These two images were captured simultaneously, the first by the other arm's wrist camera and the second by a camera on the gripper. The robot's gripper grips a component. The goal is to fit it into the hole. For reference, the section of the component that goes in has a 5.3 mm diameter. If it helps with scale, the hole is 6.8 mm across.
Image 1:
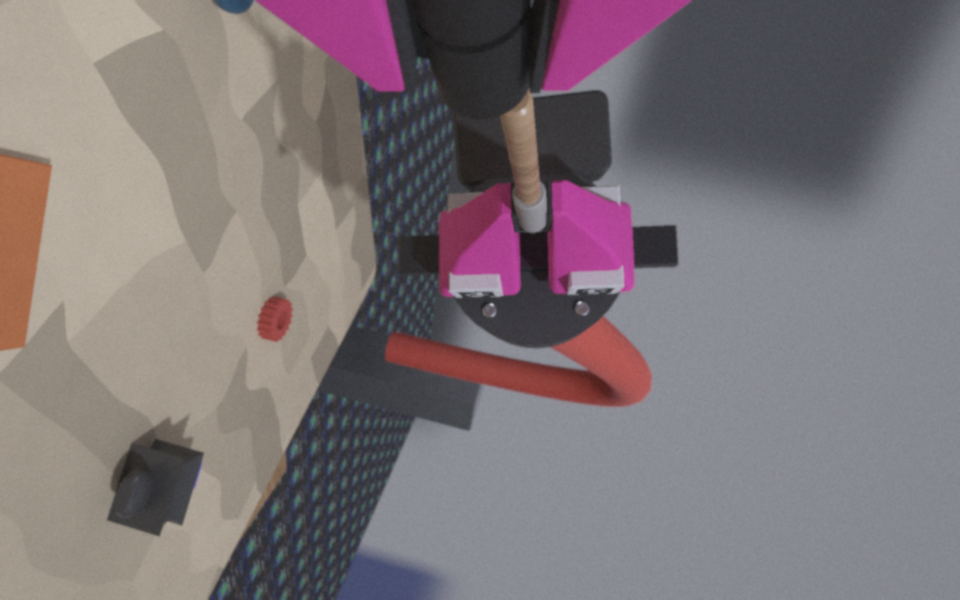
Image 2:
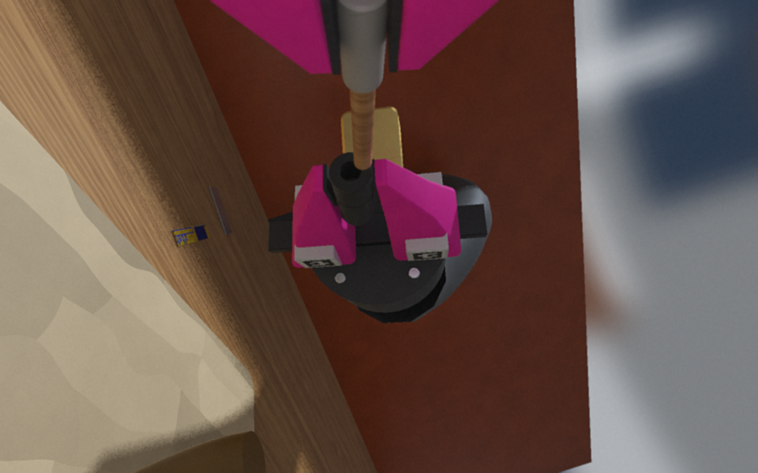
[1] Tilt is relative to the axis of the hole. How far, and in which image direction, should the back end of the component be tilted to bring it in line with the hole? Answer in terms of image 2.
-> 2° to the left
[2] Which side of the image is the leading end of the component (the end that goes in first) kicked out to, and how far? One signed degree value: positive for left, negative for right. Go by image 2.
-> 2°
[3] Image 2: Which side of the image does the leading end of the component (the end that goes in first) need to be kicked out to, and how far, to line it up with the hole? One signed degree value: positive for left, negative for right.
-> -2°
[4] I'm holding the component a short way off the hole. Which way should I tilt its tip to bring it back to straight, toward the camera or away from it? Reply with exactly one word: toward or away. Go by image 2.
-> toward
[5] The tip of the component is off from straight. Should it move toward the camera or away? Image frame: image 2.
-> toward
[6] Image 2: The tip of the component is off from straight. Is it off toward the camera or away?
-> away
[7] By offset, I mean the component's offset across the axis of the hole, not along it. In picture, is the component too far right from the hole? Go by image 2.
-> Yes
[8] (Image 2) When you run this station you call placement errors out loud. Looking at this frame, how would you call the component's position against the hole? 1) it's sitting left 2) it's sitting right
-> 2
